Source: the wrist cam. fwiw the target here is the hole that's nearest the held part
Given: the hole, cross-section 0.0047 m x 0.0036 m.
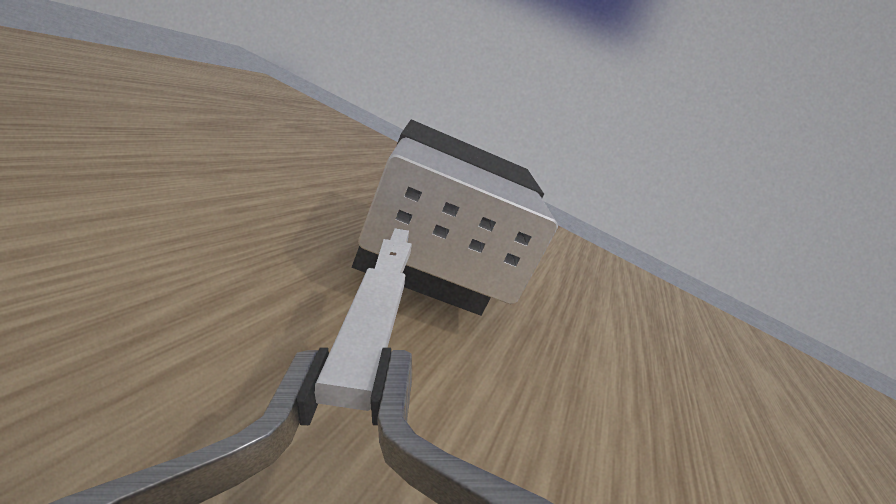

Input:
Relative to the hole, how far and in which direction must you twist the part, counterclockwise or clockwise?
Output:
Twist it 14° clockwise.
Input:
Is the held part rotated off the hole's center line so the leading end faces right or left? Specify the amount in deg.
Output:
1 degree right
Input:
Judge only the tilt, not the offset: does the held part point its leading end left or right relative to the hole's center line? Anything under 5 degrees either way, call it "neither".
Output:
neither
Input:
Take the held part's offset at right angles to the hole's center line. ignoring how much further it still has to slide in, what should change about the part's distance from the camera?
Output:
make it closer
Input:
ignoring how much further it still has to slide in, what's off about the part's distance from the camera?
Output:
it's too far
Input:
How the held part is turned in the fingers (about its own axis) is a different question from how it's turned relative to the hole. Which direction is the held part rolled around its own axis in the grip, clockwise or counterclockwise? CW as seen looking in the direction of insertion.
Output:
clockwise
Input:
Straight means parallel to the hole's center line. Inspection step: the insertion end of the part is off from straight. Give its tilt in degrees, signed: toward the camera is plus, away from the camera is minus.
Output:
2°
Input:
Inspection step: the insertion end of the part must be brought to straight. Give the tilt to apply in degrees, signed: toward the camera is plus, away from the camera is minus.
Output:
-2°
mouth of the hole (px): (404,217)
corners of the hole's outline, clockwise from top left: (399,209), (412,215), (408,224), (395,219)
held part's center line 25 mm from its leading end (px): (387,272)
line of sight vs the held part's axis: 24 degrees
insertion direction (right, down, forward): [0.01, -0.39, 0.92]
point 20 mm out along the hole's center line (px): (397,239)
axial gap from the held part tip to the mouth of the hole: 11 mm
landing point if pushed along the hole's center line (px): (405,221)
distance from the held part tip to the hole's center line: 2 mm
